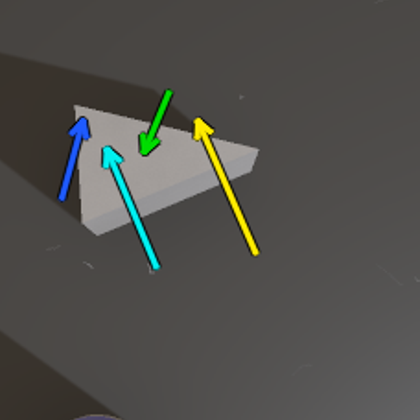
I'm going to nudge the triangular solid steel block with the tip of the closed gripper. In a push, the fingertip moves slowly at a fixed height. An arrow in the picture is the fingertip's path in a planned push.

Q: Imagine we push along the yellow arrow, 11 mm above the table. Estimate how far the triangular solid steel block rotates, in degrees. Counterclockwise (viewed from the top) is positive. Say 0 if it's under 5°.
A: 45
